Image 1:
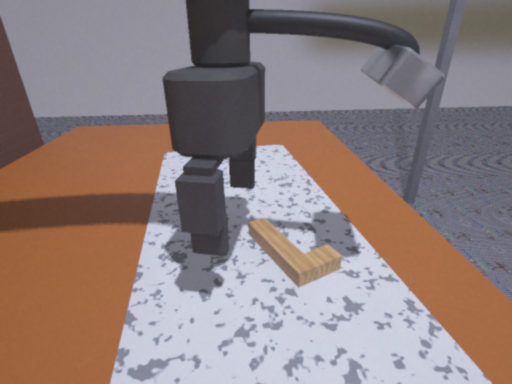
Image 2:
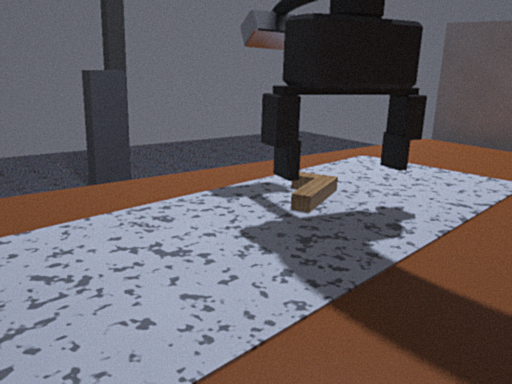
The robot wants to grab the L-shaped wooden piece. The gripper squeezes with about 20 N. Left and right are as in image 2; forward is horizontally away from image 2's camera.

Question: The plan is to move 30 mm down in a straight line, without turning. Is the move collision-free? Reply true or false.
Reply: true
